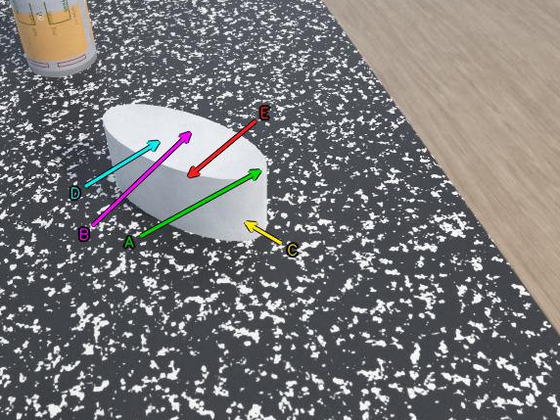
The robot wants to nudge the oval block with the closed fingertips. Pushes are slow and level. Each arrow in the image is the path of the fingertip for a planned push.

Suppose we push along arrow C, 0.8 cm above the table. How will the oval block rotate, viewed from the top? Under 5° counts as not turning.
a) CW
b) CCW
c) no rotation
c

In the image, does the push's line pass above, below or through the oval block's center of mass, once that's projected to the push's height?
Through it

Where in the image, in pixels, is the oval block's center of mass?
(183, 170)

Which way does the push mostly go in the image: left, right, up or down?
left

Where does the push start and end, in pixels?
From (280, 242) to (246, 223)
